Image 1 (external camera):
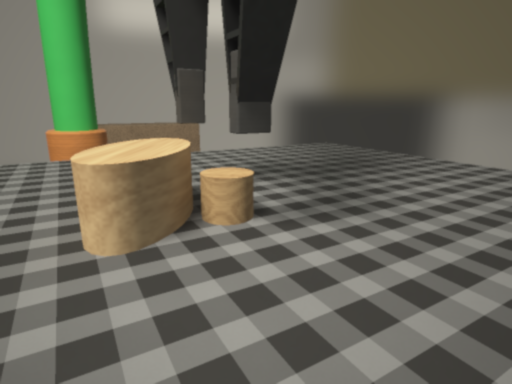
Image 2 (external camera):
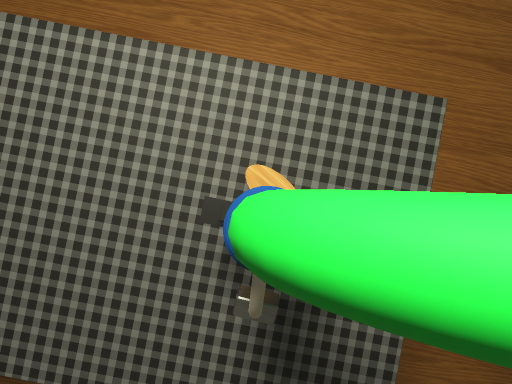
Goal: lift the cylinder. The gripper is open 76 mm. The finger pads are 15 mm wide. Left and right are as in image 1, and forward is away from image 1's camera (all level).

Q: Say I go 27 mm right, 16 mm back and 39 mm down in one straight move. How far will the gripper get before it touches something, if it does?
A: All the way
